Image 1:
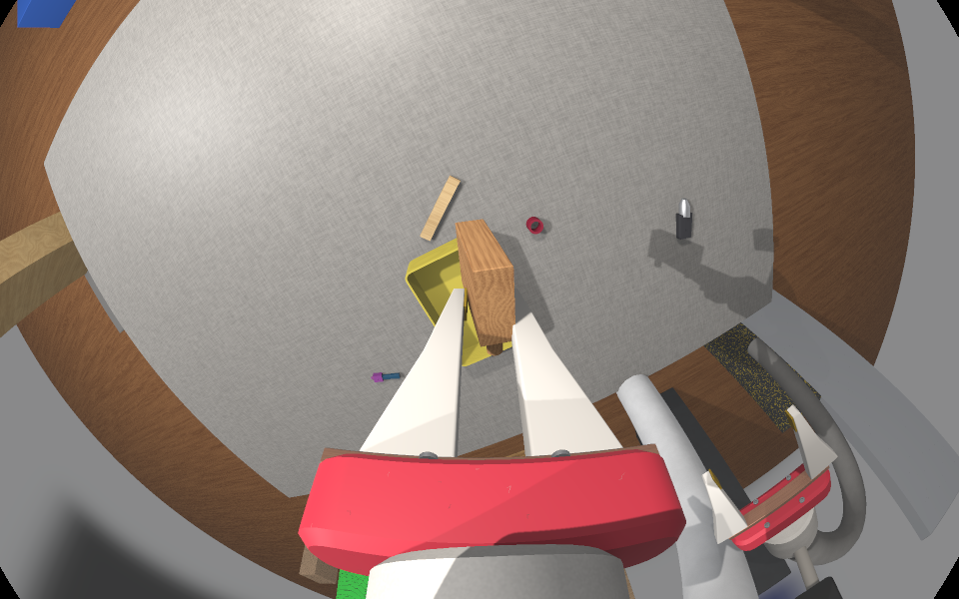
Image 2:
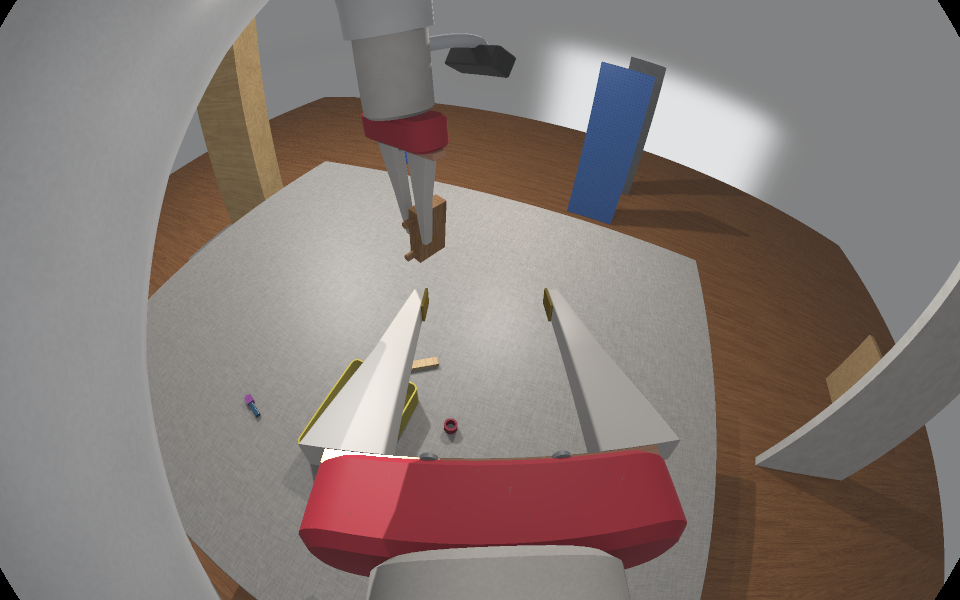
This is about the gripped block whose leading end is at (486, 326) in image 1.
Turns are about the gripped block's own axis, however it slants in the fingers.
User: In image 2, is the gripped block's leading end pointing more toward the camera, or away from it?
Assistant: toward
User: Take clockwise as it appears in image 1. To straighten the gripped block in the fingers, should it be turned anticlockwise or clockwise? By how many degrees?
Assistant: 10 degrees clockwise
